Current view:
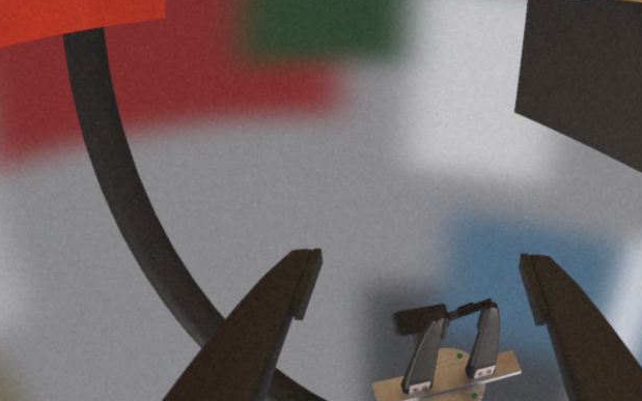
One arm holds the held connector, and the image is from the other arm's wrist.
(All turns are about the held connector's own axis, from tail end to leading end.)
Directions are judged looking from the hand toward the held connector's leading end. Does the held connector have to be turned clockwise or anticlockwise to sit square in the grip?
anticlockwise
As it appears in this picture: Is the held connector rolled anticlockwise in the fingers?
yes
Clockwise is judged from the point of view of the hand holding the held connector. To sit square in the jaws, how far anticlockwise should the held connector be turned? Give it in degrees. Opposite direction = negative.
7
